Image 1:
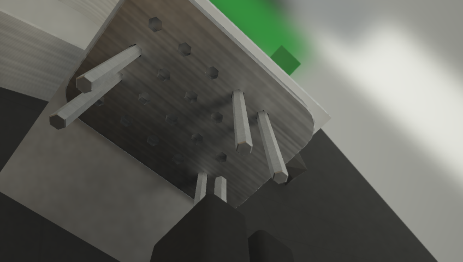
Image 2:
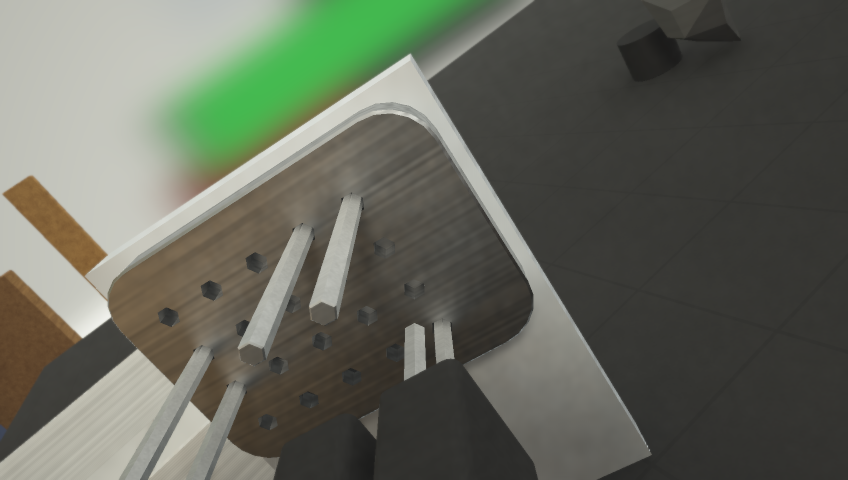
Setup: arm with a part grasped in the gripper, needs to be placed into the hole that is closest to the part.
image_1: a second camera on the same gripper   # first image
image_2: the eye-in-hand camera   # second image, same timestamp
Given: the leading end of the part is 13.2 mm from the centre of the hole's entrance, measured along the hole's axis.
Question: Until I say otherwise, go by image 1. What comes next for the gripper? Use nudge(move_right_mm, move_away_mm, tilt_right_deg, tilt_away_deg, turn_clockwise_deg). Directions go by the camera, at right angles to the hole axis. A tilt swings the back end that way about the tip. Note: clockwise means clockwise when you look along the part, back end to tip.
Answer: nudge(0.1, -0.1, 0, 0, 0)
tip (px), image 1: (220, 180)
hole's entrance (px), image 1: (221, 157)
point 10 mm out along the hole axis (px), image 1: (220, 174)
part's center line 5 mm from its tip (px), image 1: (220, 191)
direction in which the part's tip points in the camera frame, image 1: [-0.01, -0.41, 0.91]
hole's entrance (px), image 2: (414, 289)
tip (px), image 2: (414, 331)
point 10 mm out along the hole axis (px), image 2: (414, 320)
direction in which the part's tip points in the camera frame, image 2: [-0.01, -0.41, 0.91]
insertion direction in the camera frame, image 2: [-0.01, -0.41, 0.91]
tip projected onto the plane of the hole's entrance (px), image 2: (414, 289)
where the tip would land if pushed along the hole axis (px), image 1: (221, 157)

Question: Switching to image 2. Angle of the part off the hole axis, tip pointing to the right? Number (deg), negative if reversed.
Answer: 0
